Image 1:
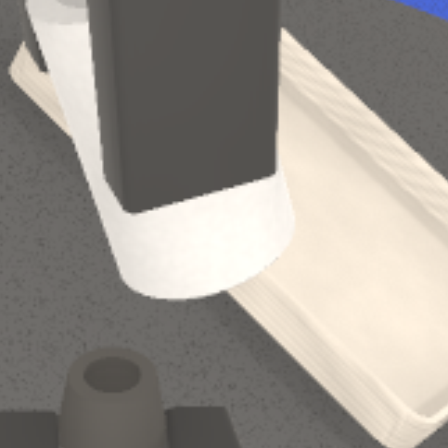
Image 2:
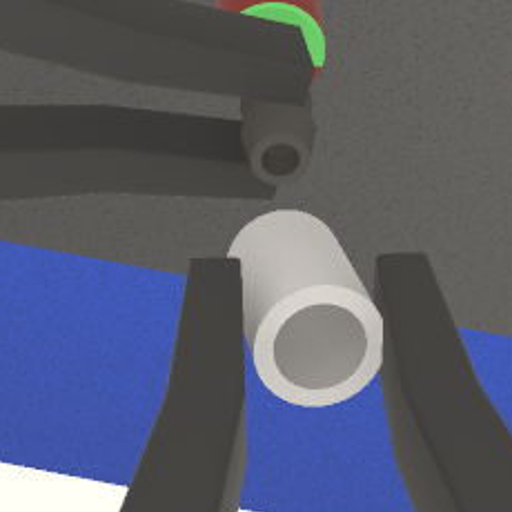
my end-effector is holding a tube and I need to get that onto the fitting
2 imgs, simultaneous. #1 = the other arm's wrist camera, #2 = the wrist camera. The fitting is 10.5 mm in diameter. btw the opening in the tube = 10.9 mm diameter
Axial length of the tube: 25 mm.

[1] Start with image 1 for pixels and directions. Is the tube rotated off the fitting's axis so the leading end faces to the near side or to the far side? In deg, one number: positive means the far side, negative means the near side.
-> -0.9
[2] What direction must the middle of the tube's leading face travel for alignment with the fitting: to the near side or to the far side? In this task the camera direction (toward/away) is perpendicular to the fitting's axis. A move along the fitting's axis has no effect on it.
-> near side
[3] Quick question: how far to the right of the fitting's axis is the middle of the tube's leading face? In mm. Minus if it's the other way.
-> 8
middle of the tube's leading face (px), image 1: (206, 246)
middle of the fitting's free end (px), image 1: (112, 374)
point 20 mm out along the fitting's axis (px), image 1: (114, 182)
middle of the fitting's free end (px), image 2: (280, 160)
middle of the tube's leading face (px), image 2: (283, 264)
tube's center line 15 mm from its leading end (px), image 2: (303, 310)
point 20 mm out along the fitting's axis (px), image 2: (288, 250)
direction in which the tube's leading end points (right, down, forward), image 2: [-0.12, -0.45, 0.88]
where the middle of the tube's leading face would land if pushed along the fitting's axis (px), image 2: (279, 210)
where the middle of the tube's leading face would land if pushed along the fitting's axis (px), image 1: (199, 357)
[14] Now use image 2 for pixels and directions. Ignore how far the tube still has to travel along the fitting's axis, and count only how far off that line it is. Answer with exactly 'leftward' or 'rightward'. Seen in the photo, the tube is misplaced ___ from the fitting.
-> leftward
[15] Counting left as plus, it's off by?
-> 1 mm
